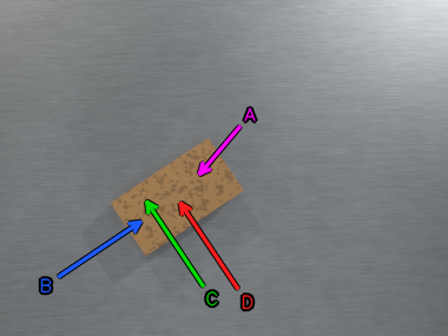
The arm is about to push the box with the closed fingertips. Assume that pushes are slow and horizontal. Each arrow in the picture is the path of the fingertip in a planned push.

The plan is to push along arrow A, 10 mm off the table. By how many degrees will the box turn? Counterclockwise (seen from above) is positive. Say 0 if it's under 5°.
0
